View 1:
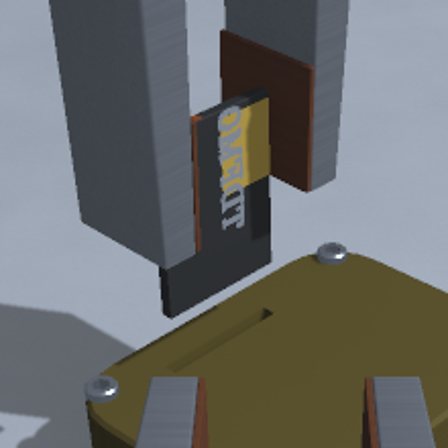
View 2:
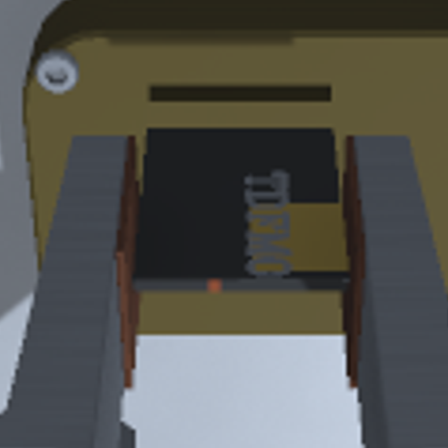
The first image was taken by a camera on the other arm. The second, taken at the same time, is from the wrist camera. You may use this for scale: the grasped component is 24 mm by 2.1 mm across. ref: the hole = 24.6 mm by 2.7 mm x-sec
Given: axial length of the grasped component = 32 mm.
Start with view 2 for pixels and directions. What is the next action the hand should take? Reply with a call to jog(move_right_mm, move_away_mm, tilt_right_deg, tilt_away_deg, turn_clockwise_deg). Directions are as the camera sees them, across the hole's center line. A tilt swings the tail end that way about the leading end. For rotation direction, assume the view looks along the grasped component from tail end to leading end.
jog(0.0, -0.1, 0, 0, 0)
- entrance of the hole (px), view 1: (221, 339)
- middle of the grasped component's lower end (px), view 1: (218, 288)
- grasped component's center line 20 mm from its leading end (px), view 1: (213, 182)
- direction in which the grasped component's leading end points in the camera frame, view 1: [0.01, 0.76, 0.65]
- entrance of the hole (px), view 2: (240, 93)
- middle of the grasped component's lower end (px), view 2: (240, 134)
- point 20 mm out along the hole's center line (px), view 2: (240, 174)
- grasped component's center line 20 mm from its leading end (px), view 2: (240, 223)
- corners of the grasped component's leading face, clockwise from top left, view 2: (146, 127), (333, 127), (332, 141), (147, 141)
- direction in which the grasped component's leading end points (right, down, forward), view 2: [0.00, -0.58, 0.81]
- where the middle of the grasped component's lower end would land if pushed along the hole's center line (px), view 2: (240, 94)
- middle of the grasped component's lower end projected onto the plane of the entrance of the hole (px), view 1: (221, 339)
